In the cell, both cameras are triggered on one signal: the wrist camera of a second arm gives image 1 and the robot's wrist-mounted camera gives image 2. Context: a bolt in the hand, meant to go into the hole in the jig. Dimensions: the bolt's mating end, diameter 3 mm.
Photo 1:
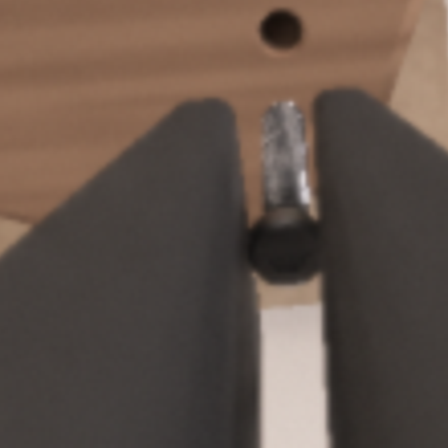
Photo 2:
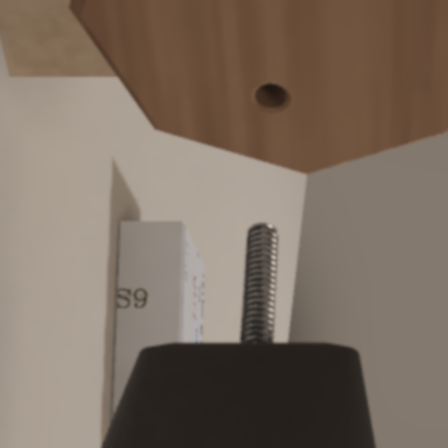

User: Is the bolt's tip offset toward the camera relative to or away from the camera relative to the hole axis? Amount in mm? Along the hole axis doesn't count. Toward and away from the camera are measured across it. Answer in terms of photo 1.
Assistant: Toward, 0.1 mm
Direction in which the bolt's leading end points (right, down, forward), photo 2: [-0.01, -0.75, 0.66]
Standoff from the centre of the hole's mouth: 18.5 mm
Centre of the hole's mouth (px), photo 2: (270, 98)
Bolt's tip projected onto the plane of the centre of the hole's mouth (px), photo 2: (271, 98)
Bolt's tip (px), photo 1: (283, 121)
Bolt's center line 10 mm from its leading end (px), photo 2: (258, 316)
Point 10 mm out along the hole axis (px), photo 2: (266, 167)
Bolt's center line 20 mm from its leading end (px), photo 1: (286, 237)
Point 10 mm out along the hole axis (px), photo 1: (281, 78)
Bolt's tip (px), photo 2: (262, 232)
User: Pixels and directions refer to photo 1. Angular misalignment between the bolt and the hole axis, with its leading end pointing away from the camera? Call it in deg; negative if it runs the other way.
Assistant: 0
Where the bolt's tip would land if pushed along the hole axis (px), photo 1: (281, 31)
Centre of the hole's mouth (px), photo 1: (281, 32)
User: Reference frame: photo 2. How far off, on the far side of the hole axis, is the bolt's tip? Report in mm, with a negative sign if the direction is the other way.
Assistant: 0.1
